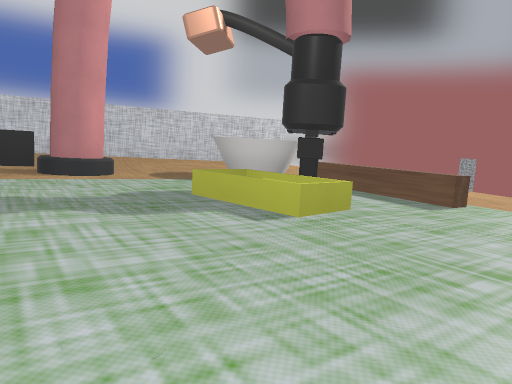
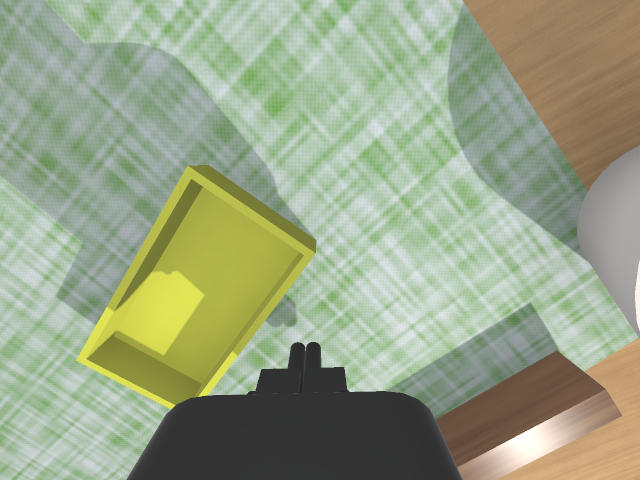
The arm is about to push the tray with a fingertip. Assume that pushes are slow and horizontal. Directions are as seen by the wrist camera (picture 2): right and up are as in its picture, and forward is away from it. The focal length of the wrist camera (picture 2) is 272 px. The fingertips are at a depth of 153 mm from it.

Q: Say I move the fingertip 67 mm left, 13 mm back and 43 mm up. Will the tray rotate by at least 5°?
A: Yes
